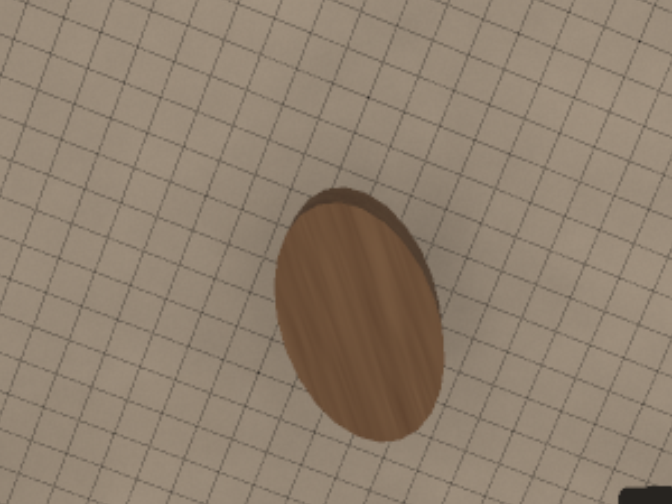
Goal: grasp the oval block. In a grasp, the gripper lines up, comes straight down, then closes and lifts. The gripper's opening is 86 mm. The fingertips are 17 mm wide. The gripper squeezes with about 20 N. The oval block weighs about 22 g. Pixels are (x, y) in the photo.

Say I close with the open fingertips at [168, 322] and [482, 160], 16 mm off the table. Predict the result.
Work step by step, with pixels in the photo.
Way in: clear.
The fingers overlap it by 4 mm from their tips.
Width at the pads: 34 mm
Once gripped, the pads press on it about 15° from head-on.
Weight: about 22 g
Center of mass: [361, 311], 21 mm horizontally from the middle of where it's gripped
The pads can hold that.
Answer: It's held firmly, and lifts cleanly.
